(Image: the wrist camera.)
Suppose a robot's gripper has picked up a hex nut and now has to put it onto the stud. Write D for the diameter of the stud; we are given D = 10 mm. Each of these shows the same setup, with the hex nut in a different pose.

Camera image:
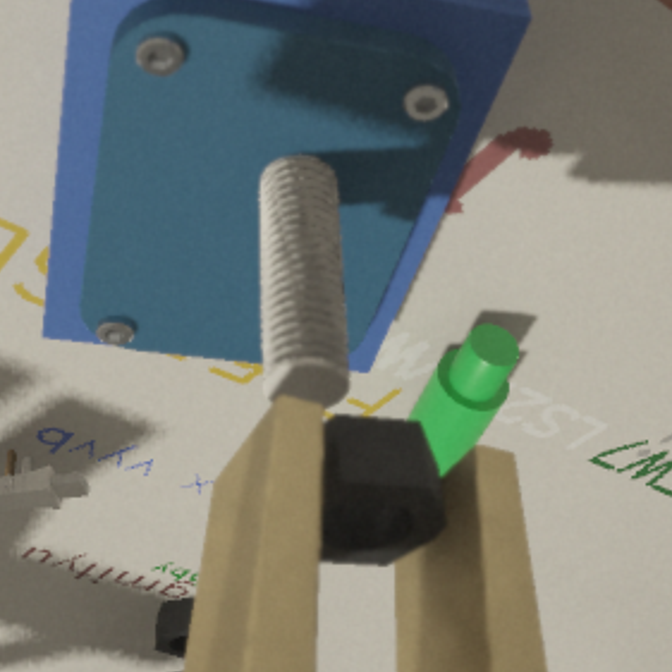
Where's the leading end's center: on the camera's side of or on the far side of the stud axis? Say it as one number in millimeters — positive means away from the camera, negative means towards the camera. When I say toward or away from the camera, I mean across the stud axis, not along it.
3.5
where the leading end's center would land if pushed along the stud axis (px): [354, 404]
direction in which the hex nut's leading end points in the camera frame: [-0.09, -0.75, 0.65]

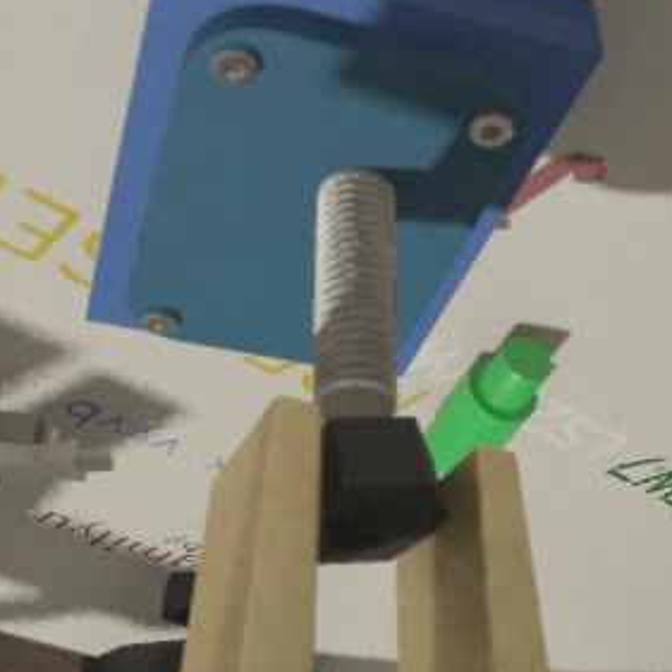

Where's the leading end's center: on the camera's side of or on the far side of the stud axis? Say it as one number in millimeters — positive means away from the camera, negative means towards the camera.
-0.1
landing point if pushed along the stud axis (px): [354, 408]
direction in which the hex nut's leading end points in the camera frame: [-0.19, -0.76, 0.62]

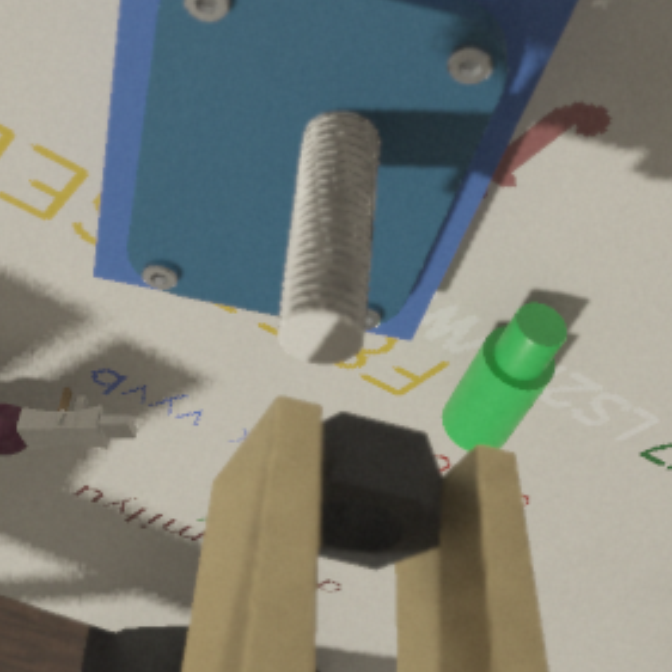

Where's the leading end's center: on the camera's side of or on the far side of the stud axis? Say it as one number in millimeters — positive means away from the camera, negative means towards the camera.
5.8
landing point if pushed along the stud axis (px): [369, 375]
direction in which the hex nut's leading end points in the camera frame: [0.11, -0.76, 0.64]

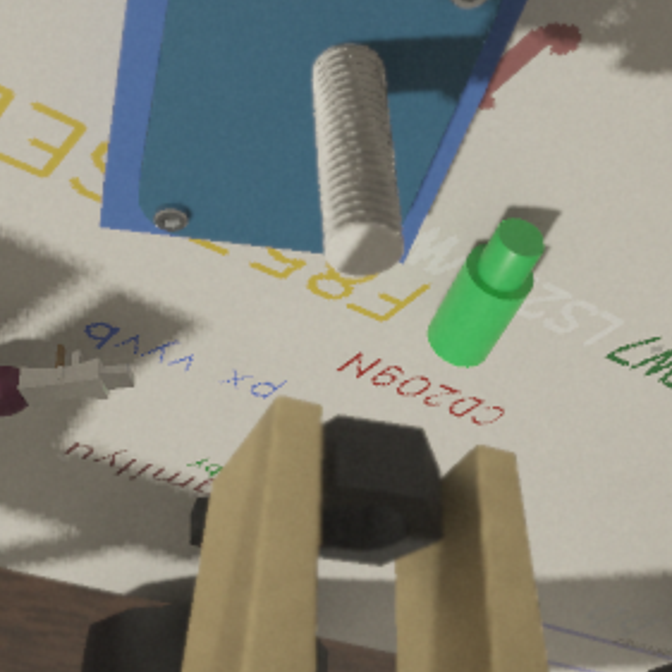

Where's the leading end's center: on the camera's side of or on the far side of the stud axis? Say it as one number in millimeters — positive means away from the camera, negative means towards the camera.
2.8
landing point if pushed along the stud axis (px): [345, 268]
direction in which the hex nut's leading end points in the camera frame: [0.01, -0.79, 0.62]

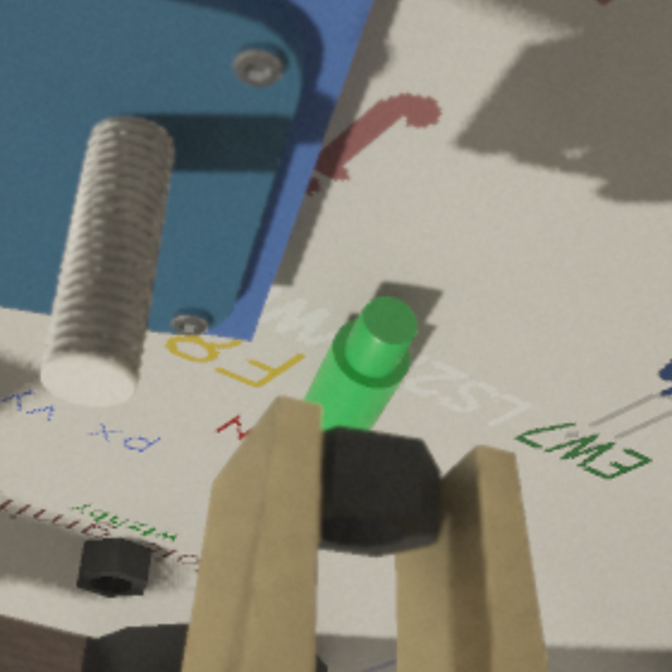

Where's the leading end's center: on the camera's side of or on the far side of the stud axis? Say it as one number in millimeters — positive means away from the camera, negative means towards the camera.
8.4
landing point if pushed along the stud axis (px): [361, 447]
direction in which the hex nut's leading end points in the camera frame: [0.07, -0.88, 0.47]

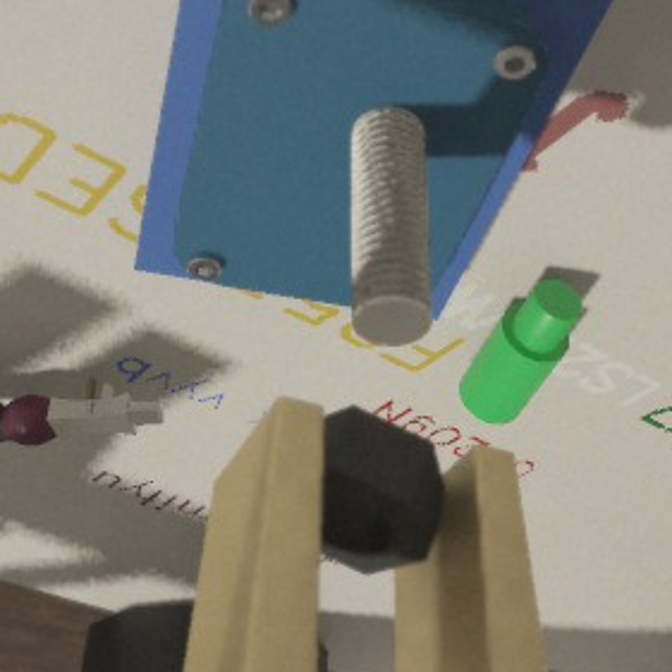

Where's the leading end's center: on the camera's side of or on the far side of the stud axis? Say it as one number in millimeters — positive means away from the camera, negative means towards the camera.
0.1
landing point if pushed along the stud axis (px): [371, 325]
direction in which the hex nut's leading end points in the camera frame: [0.33, -0.67, 0.67]
